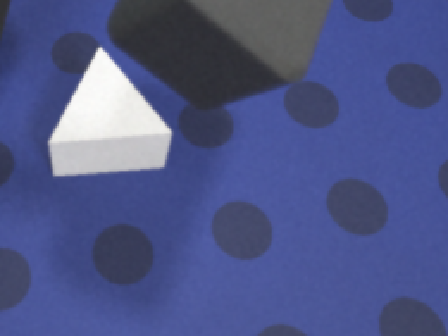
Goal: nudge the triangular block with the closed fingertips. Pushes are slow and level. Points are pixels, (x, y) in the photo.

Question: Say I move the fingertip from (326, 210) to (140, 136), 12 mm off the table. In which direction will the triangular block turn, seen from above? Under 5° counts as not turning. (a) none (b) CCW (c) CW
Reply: a
